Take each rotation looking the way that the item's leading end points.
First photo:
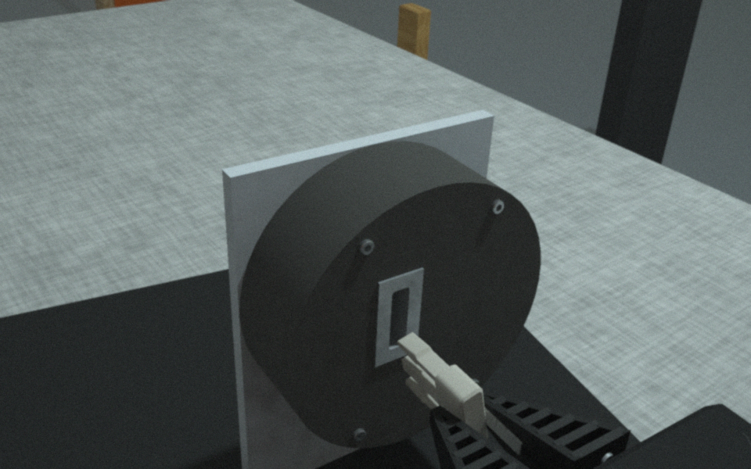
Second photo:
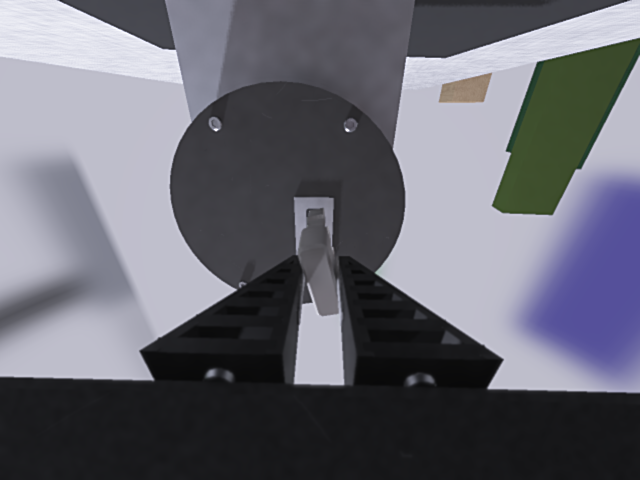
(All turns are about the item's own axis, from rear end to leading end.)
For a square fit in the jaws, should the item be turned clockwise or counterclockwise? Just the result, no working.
Clockwise
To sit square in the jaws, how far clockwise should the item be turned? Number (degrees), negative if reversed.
13.6
